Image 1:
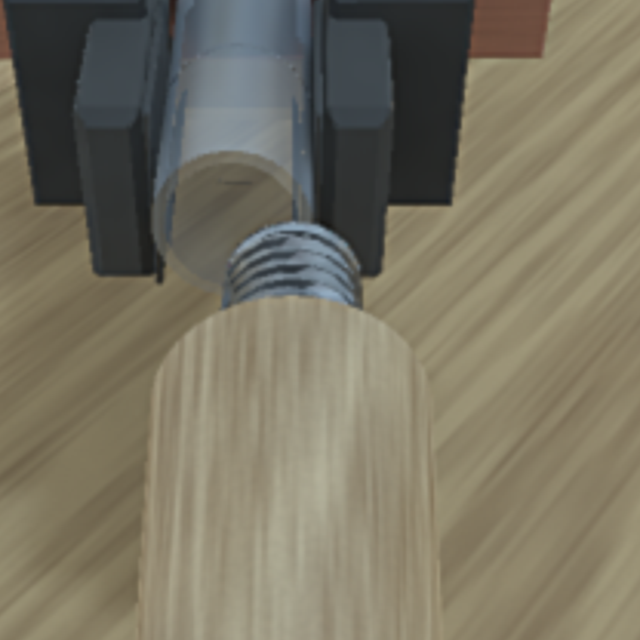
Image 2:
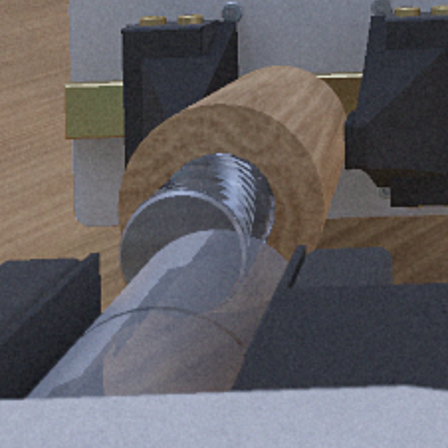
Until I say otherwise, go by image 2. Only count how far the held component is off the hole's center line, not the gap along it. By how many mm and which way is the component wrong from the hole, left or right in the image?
7 mm left
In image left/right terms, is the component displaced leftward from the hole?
Yes
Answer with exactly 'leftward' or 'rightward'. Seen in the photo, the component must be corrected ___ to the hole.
rightward
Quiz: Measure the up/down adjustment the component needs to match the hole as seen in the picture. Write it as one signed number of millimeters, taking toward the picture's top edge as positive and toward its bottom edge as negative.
-3 mm
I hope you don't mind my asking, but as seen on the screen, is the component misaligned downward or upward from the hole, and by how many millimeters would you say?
Upward, 3 mm
